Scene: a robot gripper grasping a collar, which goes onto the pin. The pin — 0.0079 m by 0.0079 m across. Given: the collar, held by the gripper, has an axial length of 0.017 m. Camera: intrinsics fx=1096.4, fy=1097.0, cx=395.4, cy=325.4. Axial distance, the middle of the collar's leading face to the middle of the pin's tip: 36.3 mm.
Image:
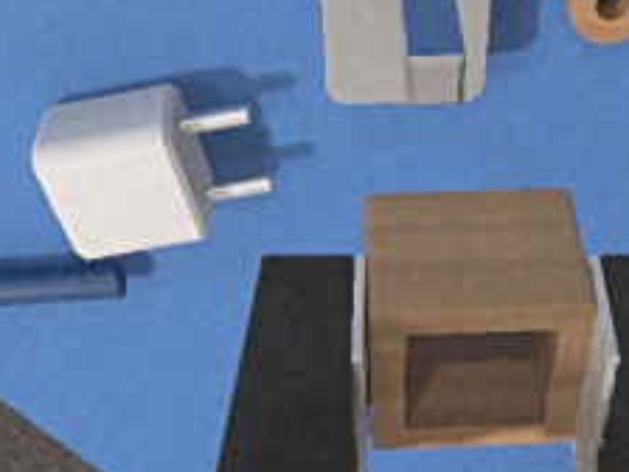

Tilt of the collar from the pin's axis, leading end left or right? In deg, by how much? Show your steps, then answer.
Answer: Leading end at (462, 263)
10 mm back along its center line: (470, 328)
If it were straight, that would be at (471, 325)
The difference has a component of 0.7 px left
At about 9.32 px/mm, that's 0.7 / 9.32 = 0.1 mm
Its rear end leans asin(0.1 / 10) = 1° that way, so its leading end points right
So: Right, 1°

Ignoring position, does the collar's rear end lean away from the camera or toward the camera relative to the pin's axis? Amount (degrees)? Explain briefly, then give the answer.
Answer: If it were straight, the collar would be seen about 42° from end-on
It's seen about 45° from end-on
Its rear end leans 45 - 42 = 3° away from the camera, so its leading end points toward the camera
So: Away, 3°

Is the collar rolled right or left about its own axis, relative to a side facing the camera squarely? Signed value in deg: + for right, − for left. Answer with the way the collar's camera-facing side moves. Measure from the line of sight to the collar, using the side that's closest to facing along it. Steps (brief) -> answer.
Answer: Across its leading end, its midline runs from (364, 267) to (558, 260)
Square to the camera, that would run from (365, 277) to (559, 250)
So it's rolled about 8° right
So: +8

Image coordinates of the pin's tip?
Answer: (436, 85)

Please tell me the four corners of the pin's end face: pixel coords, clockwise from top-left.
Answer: (415, 66), (459, 65), (457, 102), (415, 103)

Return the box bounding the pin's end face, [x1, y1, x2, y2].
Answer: [415, 65, 459, 103]

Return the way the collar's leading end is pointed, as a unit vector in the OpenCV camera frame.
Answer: [-0.05, -0.73, 0.68]

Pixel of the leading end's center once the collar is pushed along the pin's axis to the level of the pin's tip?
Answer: (436, 90)

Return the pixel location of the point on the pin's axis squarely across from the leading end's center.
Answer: (462, 258)

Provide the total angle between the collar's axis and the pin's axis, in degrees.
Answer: 3°
